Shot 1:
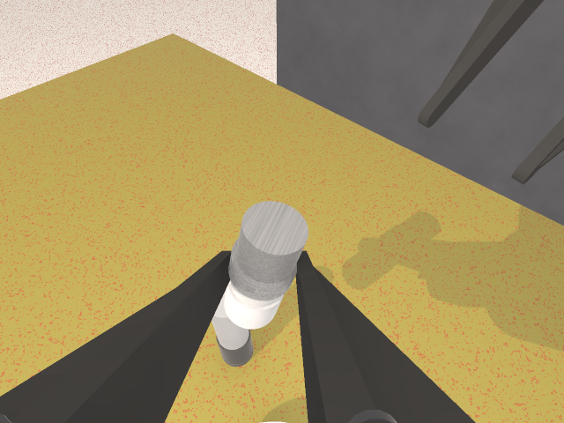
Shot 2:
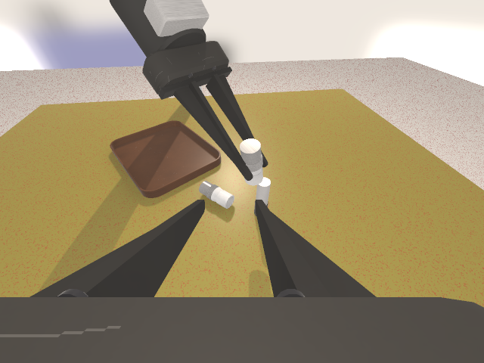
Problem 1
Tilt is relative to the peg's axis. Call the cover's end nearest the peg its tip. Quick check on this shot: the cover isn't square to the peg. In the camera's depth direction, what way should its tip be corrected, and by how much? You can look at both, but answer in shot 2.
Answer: Toward the camera, 10°

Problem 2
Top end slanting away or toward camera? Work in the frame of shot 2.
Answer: toward

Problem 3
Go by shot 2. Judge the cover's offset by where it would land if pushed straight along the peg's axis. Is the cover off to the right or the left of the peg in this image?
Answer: The left

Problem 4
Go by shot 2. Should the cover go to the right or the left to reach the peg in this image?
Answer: The right

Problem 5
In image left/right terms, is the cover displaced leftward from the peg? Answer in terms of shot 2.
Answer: Yes

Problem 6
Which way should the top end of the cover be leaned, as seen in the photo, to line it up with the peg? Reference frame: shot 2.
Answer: Right

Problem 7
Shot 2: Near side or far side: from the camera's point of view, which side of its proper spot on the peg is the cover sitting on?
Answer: Near side
